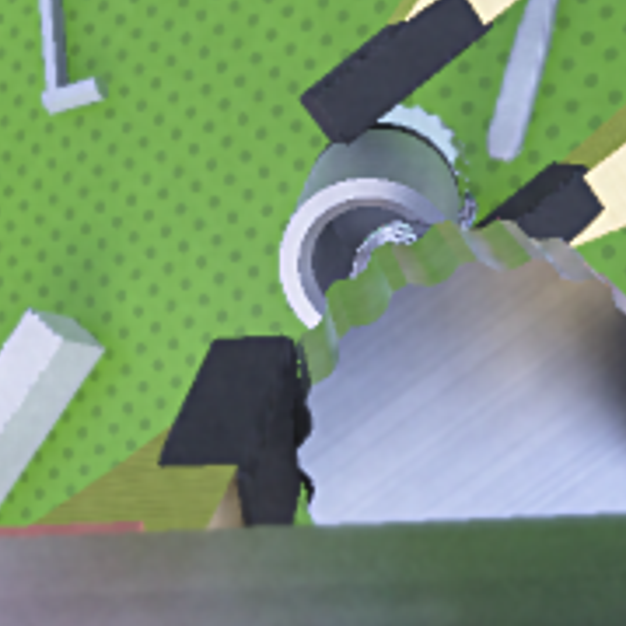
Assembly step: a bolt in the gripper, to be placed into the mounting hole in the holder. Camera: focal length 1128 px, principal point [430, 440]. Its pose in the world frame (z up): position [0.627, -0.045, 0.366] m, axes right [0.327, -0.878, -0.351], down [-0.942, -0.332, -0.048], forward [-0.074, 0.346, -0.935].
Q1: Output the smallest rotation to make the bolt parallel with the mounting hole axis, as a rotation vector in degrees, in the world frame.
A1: [-9, -3, -6]

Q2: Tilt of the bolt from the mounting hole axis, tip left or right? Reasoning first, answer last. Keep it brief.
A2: Tip at [405, 272]
50 mm back along its center line: [483, 426]
If it were straight, that would be at [388, 440]
The difference has a component of 92.1 px right
At about 9.8 px/mm, that's 92.1 / 9.8 = 9.4 mm
Its tail end leans asin(9.4 / 50) = 11° that way, so its tip points left
=> left

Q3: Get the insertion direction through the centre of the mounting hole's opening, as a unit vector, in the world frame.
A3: [0.39, 0.45, -0.81]

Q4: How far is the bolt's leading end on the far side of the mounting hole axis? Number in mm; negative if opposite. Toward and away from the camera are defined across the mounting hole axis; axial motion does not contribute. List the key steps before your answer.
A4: Tip at [405, 272], mounting hole at [370, 268]
Gap along the axis ≈ 3.9 mm
Pushed straight in, it lands at [406, 263]
Its miss has a component of 10.9 px to the near side
Scale that way ≈ 6.6 px/mm
Offset = 10.9 / 6.6 = 1.7 mm
=> -1.7

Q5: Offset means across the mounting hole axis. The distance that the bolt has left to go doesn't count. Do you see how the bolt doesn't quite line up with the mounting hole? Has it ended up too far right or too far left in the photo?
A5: It's ended up too far right.

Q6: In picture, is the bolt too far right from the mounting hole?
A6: Yes

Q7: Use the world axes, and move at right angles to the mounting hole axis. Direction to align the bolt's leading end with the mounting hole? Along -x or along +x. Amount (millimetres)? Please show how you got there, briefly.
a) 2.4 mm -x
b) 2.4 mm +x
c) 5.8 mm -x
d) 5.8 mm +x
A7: Move right ≈ -5.1 mm, along [0.18, -0.89, -0.41]
Move to the far side ≈ 1.6 mm, along [-0.90, 0.01, -0.43]
x: -5.1 × 0.18 + 1.6 × -0.9 = -2.4 mm
=> a

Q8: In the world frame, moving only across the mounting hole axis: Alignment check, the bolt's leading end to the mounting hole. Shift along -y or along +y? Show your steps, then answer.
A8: Move right ≈ -5.1 mm, along [0.18, -0.89, -0.41]
Move to the far side ≈ 1.6 mm, along [-0.90, 0.01, -0.43]
y: -5.1 × -0.89 + 1.6 × 0.01 = 4.6 mm
=> +y

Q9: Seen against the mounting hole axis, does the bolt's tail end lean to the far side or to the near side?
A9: near side

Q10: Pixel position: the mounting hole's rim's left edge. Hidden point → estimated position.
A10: [310, 259]

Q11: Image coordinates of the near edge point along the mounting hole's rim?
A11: [378, 210]

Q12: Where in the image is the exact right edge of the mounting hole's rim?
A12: [429, 277]

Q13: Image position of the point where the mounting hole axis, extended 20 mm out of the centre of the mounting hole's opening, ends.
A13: [360, 321]
